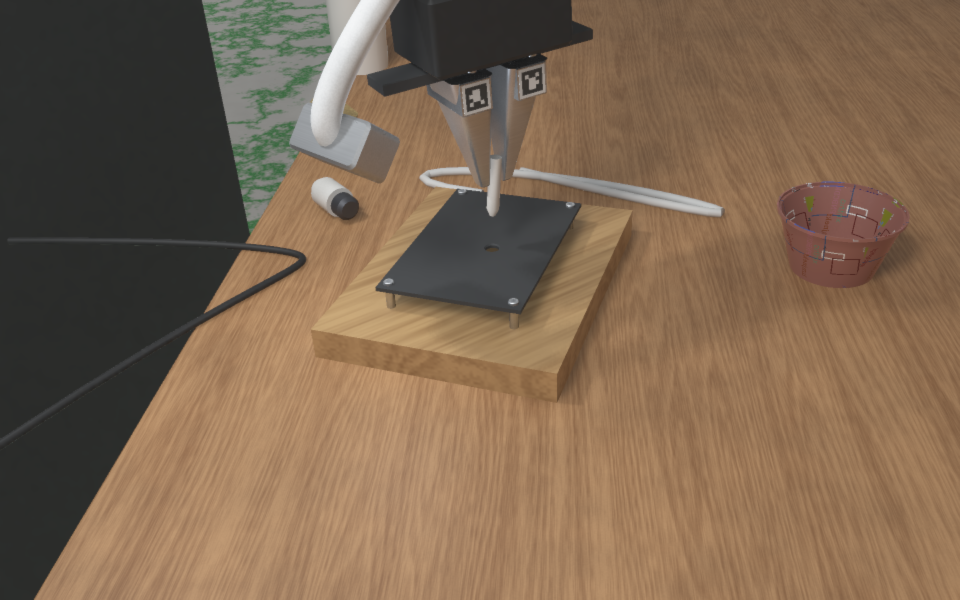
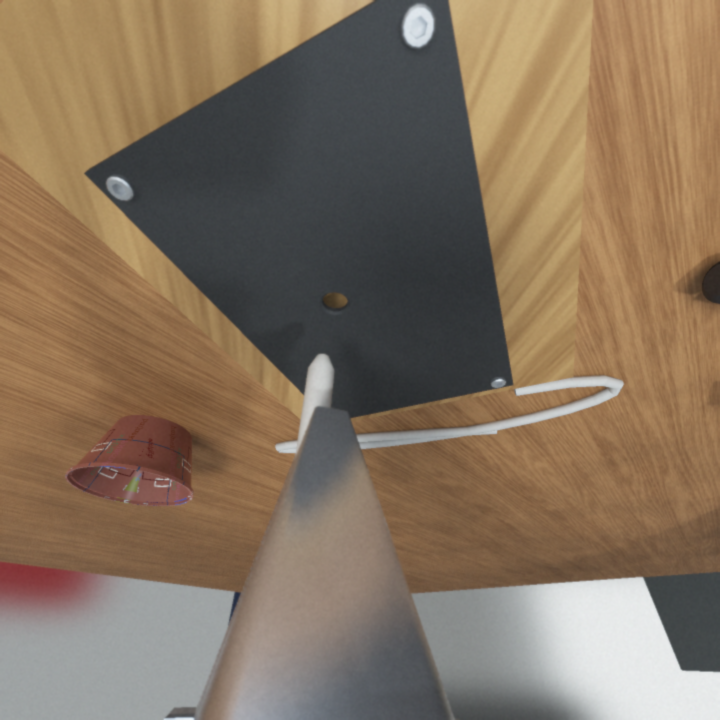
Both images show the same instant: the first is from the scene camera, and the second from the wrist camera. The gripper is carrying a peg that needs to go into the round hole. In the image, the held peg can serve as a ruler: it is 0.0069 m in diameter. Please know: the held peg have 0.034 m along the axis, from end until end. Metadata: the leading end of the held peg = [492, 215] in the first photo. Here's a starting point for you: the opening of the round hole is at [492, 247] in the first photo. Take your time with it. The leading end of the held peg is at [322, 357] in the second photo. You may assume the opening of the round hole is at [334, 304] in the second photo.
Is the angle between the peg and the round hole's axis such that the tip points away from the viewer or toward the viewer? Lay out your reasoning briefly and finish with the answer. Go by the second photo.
Tip at [322, 357]
10 mm back along its center line: [318, 390]
If it were straight, that would be at [319, 388]
The difference has a component of 2.1 px away from the viewer
At about 2.21 px/mm, that's 2.1 / 2.21 = 1.0 mm
Its tail end leans asin(1.0 / 10) = 6° that way, so its tip points toward the viewer
Answer: toward
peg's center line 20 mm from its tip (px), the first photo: [494, 181]
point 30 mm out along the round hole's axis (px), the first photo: [490, 200]
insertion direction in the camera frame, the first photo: [0.04, 0.84, 0.54]
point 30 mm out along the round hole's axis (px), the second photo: [328, 384]
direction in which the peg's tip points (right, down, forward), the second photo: [0.05, -0.83, 0.55]
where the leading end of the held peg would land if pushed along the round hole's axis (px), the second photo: [328, 302]
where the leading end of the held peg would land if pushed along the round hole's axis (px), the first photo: [493, 249]
